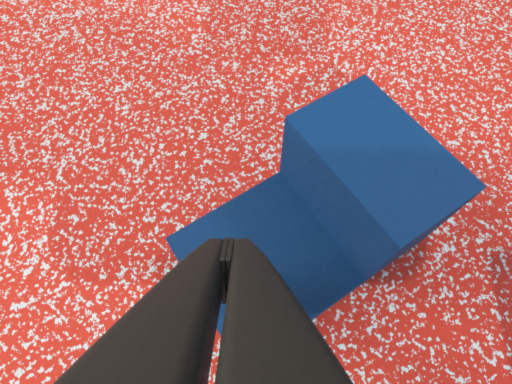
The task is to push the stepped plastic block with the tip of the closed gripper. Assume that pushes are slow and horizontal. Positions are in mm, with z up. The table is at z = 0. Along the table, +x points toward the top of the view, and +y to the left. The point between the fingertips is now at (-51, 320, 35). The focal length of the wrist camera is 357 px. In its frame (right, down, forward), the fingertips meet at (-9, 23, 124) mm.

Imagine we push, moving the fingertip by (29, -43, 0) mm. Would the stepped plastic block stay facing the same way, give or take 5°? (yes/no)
yes

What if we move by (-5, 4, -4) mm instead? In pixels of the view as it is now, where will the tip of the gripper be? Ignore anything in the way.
(219, 275)

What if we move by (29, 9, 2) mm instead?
(207, 182)
